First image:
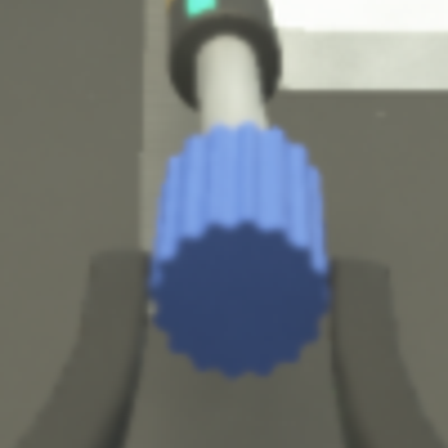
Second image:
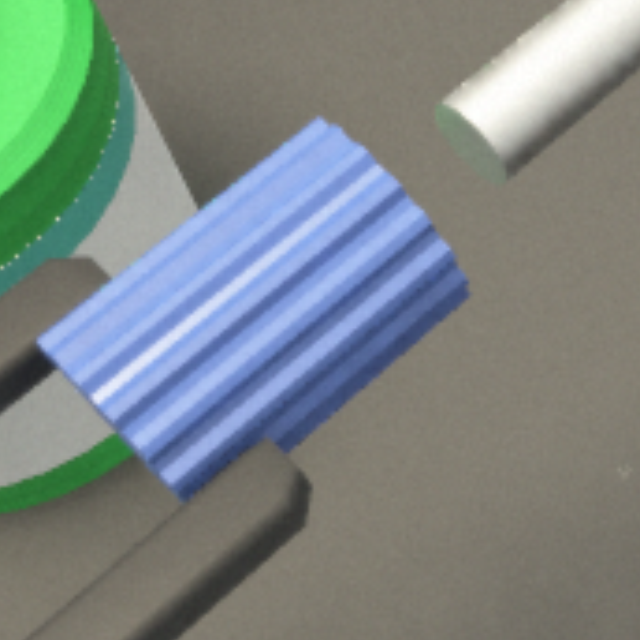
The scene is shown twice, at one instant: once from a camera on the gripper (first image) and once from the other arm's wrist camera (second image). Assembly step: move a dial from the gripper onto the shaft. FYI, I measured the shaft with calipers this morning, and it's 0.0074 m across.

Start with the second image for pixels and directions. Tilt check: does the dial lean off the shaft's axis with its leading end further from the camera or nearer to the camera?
nearer
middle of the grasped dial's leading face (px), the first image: [241, 195]
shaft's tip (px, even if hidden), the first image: [238, 170]
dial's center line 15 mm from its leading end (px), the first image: [240, 261]
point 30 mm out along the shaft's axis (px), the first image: [252, 282]
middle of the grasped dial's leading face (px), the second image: [391, 209]
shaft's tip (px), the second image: [470, 144]
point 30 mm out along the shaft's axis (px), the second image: [129, 426]
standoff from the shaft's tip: 7.5 mm
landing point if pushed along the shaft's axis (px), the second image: [470, 145]
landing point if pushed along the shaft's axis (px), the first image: [238, 170]
